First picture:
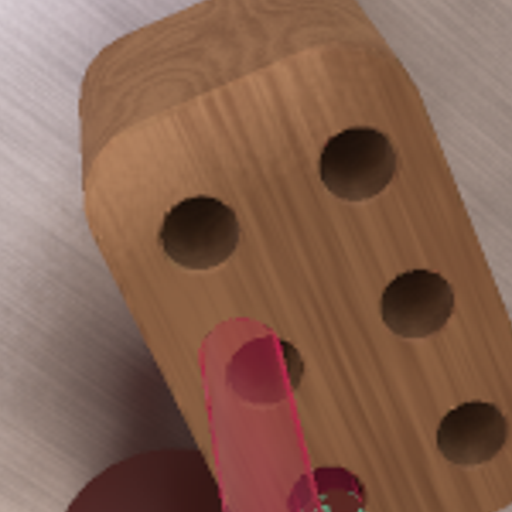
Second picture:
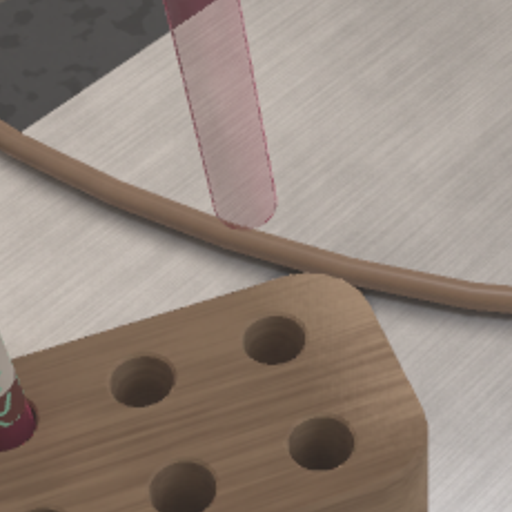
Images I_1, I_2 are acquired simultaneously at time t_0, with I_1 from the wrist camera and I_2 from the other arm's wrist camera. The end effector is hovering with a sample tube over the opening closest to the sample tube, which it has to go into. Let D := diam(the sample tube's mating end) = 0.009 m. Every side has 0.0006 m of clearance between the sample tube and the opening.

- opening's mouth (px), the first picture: (200, 235)
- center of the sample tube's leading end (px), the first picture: (239, 350)
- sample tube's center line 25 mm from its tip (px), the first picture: (266, 482)
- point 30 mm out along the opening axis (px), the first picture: (224, 341)
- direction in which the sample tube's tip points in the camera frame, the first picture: [-0.16, -0.36, 0.92]
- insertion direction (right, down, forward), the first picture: [-0.17, -0.31, 0.94]
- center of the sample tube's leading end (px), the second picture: (246, 209)
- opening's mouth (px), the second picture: (273, 338)
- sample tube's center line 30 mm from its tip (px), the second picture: (208, 32)
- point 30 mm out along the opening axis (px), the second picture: (254, 203)
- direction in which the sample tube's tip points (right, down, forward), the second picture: [0.05, 0.55, 0.83]
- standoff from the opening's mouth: 30.3 mm
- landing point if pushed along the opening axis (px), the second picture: (267, 345)
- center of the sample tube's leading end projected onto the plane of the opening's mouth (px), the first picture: (213, 241)
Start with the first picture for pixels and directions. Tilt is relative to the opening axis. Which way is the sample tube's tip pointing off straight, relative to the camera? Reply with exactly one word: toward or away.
toward
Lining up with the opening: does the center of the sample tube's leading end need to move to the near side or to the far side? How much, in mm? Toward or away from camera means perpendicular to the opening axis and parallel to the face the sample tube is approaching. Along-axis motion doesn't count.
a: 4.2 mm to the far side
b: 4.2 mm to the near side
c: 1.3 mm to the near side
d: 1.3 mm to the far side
c
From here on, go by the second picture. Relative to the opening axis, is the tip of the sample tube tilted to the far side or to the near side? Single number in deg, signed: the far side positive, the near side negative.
-1
